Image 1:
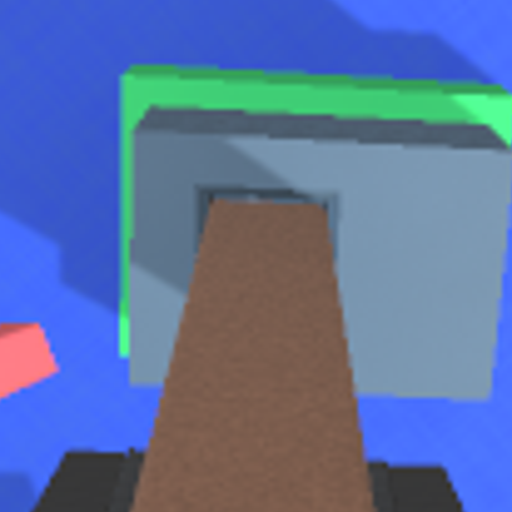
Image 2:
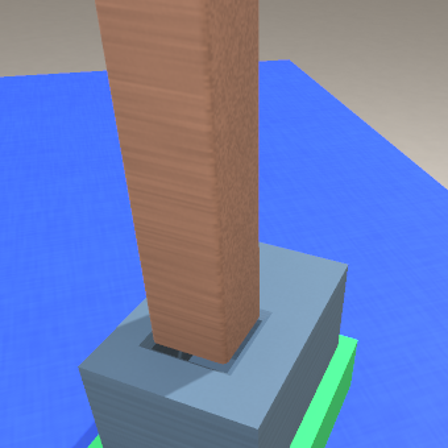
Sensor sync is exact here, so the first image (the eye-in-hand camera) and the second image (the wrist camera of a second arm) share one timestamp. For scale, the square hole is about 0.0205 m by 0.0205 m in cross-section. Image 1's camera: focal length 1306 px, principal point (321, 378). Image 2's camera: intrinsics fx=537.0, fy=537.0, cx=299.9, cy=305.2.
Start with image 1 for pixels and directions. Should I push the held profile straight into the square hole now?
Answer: Yes. It's lined up and straight, so guide it straight in.
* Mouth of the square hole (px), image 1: (266, 258)
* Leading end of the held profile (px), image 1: (266, 259)
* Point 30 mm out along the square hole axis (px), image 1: (263, 306)
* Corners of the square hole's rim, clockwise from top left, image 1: (208, 197), (328, 203), (321, 318), (205, 312)
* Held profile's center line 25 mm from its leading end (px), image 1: (264, 297)
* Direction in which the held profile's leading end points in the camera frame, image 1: [-0.03, -0.32, 0.95]
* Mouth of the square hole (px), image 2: (208, 328)
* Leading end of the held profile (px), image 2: (208, 327)
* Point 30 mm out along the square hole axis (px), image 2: (199, 224)
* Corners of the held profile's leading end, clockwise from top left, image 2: (192, 294), (261, 314), (226, 365), (151, 341)
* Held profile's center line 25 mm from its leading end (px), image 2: (201, 243)
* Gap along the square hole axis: 0.4 mm
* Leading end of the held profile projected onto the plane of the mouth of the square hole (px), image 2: (208, 328)
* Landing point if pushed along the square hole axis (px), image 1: (266, 258)
